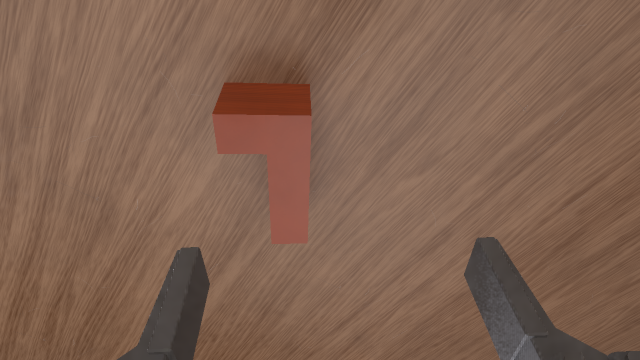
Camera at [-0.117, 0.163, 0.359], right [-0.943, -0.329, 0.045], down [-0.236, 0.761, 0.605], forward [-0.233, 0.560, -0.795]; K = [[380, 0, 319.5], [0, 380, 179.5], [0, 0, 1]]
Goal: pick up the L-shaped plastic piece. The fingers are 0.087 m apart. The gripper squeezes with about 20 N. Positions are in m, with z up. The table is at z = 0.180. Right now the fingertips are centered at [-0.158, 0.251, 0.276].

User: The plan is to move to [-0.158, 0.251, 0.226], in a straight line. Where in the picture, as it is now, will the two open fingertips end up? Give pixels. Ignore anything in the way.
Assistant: [228, 175] and [428, 169]

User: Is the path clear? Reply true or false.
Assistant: true

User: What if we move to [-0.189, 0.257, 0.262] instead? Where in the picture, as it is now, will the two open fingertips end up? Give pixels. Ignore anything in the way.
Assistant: [290, 263] and [514, 255]

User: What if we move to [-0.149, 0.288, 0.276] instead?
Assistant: [164, 325] and [395, 315]

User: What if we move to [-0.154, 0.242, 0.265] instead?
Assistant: [203, 221] and [461, 213]
